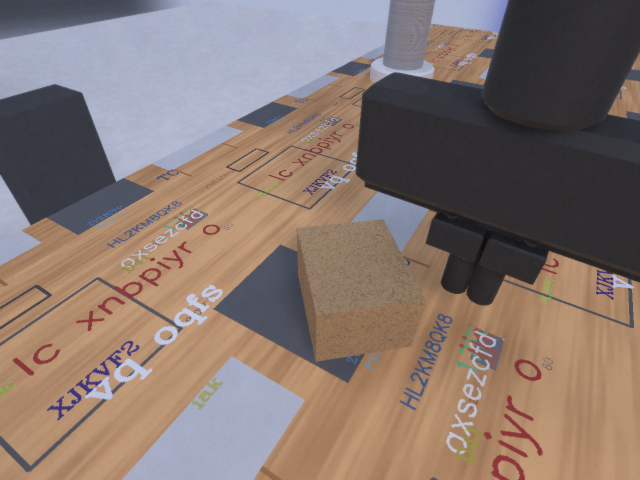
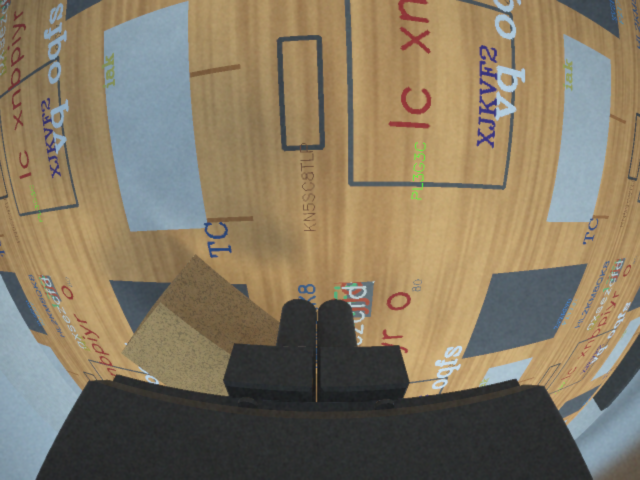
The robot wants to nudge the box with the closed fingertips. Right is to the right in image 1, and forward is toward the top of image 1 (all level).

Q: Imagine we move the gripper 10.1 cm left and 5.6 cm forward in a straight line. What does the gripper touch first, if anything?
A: The box
